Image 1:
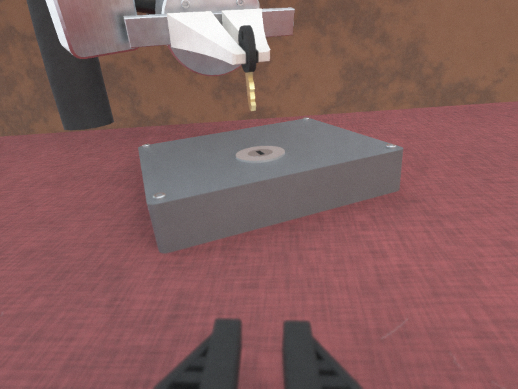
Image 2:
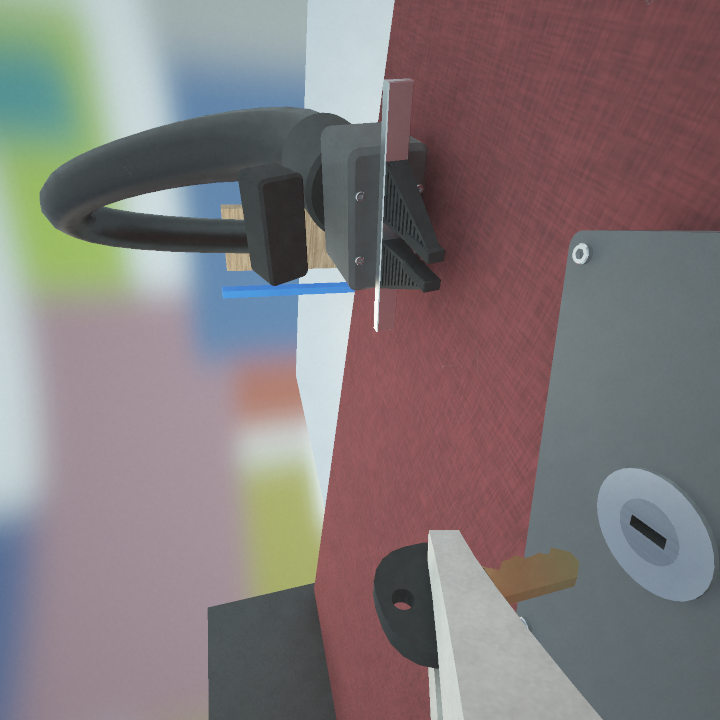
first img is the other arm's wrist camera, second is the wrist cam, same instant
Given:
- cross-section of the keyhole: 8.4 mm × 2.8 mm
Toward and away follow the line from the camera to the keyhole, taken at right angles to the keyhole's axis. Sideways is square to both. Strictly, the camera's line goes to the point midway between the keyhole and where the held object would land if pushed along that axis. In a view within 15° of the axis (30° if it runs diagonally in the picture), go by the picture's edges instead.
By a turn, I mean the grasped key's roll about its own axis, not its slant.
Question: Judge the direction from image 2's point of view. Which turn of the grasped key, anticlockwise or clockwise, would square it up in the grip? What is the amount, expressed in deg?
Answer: Anticlockwise, 5°
